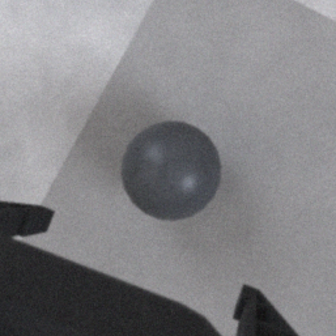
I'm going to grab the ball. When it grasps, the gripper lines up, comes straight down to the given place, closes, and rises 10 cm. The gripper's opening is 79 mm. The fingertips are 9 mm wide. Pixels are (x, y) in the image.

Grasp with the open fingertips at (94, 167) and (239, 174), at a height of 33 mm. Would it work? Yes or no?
Yes
